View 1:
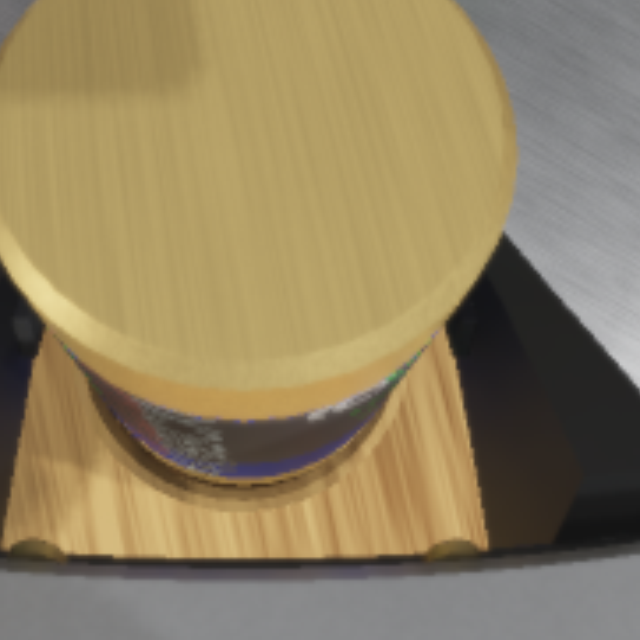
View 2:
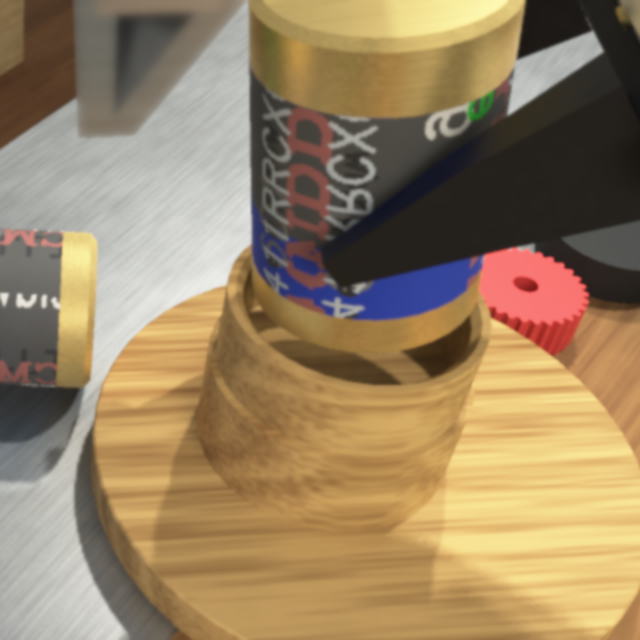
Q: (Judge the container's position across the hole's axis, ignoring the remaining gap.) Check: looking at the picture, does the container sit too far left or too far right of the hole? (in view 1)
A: Too far right
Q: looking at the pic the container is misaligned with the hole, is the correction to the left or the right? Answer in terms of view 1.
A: to the left
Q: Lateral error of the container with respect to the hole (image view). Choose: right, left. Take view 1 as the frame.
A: Right
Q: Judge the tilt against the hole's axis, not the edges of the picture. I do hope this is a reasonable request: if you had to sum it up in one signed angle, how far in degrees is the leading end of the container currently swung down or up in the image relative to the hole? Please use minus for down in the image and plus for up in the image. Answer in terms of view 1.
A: -9°
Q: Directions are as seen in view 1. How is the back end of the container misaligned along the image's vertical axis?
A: Tilted up
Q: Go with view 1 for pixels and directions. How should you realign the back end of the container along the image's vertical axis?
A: Tilt it down
